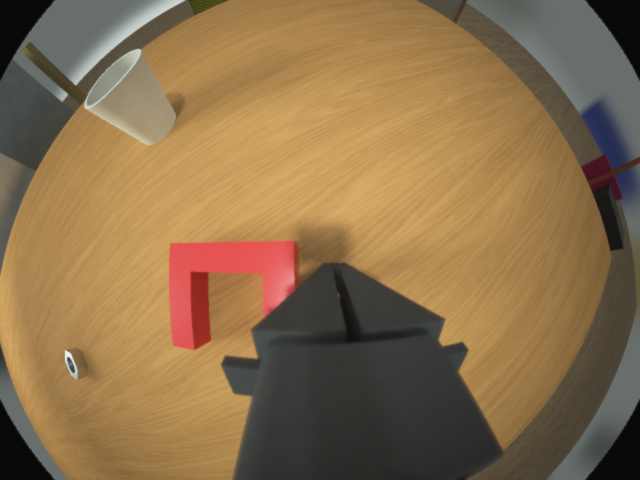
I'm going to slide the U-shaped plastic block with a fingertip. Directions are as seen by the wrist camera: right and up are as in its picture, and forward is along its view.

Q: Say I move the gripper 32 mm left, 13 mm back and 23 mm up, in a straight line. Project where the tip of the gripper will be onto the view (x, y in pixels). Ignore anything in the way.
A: (284, 238)

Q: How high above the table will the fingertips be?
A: 29 mm

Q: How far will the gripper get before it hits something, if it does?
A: About 20 mm
